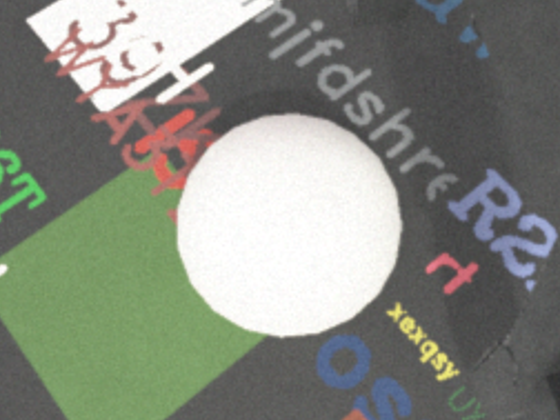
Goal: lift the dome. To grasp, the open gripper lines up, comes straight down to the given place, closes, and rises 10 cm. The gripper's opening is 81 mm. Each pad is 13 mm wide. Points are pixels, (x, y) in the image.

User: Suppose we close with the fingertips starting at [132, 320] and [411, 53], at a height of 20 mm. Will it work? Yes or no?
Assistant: No
